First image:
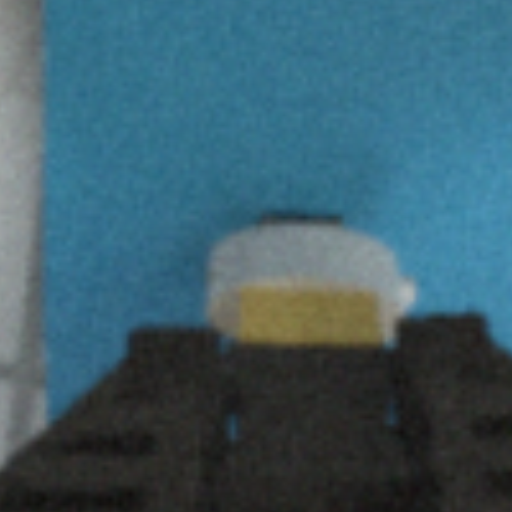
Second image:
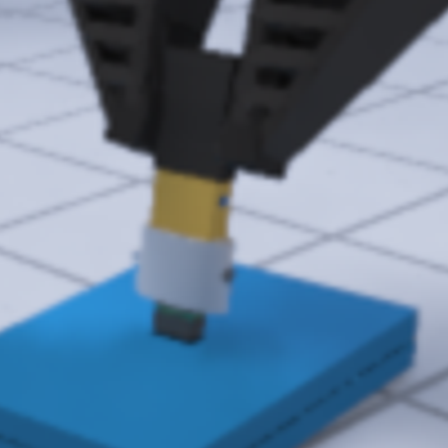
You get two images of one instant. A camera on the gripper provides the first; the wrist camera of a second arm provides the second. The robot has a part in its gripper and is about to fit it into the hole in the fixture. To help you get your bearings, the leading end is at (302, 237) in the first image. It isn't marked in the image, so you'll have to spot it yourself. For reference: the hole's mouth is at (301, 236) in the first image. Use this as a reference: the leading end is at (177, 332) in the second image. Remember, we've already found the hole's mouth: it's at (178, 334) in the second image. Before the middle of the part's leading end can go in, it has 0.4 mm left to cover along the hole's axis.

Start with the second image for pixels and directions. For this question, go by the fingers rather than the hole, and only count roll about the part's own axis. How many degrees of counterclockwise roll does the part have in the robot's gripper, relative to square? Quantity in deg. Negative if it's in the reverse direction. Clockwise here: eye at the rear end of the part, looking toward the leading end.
-6
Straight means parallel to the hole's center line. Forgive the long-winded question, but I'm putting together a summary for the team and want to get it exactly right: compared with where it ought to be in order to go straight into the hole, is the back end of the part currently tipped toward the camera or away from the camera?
Away
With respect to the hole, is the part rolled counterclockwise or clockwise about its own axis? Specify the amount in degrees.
clockwise, 1 degree
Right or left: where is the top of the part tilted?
right
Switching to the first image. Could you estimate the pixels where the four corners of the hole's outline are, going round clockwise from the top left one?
(259, 212), (343, 214), (342, 259), (258, 257)
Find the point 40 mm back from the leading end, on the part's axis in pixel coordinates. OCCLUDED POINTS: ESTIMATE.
(314, 449)
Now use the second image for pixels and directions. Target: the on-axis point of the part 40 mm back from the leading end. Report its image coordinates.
(201, 97)
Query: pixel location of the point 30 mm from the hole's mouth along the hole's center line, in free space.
(182, 165)
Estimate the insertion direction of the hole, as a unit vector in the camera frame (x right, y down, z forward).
[0.05, 0.92, 0.39]
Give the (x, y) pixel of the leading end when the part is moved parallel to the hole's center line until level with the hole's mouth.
(177, 334)
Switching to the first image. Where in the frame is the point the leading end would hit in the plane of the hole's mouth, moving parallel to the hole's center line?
(302, 236)
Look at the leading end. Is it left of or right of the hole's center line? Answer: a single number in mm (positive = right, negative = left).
+0.2
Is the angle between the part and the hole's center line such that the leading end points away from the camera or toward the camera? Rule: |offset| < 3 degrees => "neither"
toward
